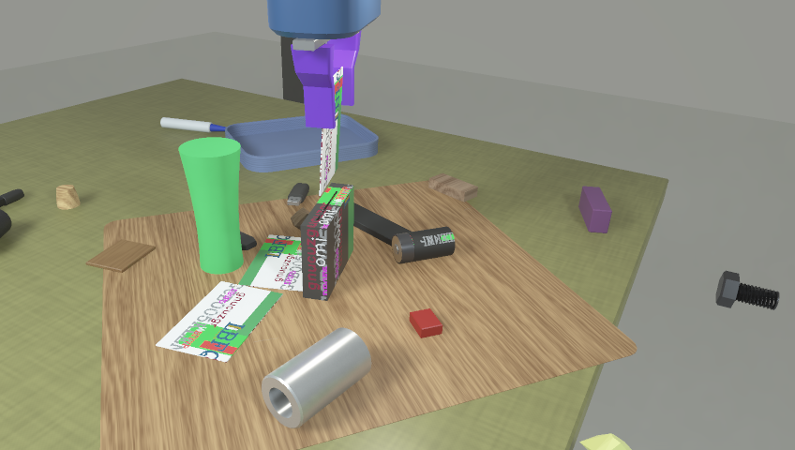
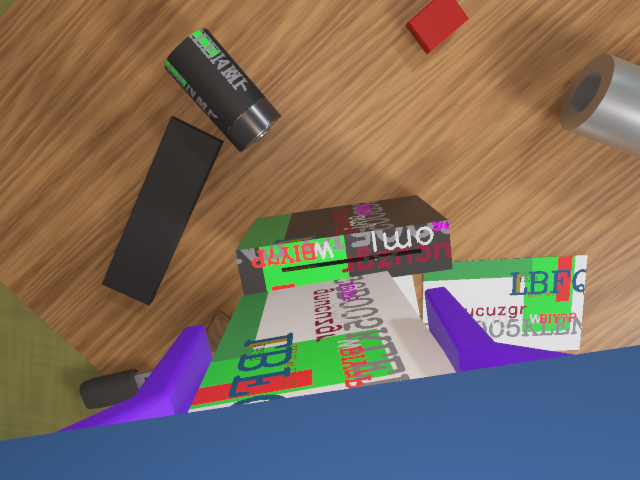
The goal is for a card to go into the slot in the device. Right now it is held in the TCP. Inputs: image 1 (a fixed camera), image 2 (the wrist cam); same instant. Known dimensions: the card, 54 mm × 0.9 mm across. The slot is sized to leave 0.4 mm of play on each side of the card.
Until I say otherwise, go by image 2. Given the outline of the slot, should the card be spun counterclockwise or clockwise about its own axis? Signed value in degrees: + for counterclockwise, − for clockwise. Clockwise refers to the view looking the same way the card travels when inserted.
-1

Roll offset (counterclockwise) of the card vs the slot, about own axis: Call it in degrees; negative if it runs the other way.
1

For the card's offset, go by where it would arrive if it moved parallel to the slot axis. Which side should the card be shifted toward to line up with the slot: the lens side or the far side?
the lens side

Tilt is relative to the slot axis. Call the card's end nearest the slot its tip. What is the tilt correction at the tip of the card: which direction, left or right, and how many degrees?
Right, 2°

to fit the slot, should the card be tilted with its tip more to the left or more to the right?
right

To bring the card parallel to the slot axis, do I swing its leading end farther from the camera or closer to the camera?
closer

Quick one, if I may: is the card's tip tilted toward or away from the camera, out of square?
Away

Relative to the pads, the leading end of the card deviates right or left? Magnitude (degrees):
2° left
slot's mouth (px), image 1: (327, 205)
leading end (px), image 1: (328, 181)
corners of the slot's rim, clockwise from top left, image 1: (335, 191), (337, 191), (318, 220), (316, 219)
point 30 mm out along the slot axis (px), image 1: (327, 169)
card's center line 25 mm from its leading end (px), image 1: (330, 152)
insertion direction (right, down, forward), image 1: [-0.04, 0.89, 0.46]
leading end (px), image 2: (314, 284)
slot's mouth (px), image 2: (351, 260)
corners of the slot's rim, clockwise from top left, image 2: (282, 267), (419, 248), (420, 252), (283, 272)
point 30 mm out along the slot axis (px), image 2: (356, 286)
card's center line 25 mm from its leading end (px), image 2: (315, 305)
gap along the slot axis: 13.8 mm
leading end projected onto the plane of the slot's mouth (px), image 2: (314, 272)
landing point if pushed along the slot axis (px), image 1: (329, 197)
